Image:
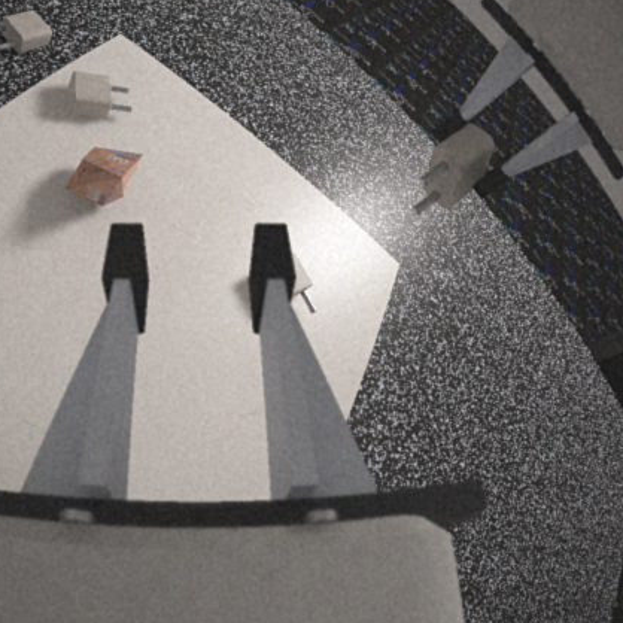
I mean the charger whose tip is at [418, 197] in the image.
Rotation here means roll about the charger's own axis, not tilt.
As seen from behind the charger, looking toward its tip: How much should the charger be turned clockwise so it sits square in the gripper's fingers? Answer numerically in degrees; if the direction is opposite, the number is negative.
-24.1
